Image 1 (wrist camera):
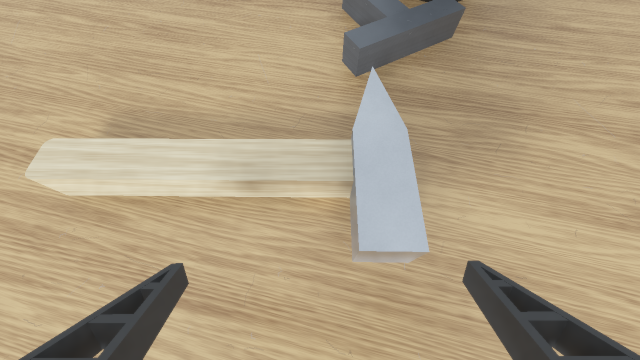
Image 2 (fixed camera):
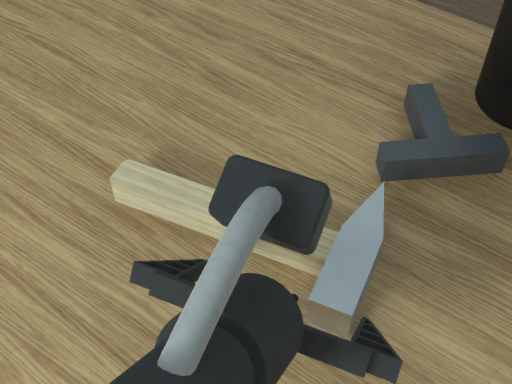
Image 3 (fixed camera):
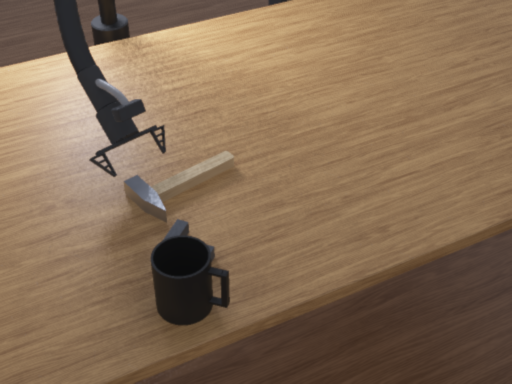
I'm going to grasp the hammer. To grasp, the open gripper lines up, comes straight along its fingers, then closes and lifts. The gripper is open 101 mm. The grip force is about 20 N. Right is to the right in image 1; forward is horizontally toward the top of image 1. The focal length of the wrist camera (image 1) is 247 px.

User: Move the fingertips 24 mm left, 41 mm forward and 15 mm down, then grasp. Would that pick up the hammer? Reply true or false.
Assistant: false
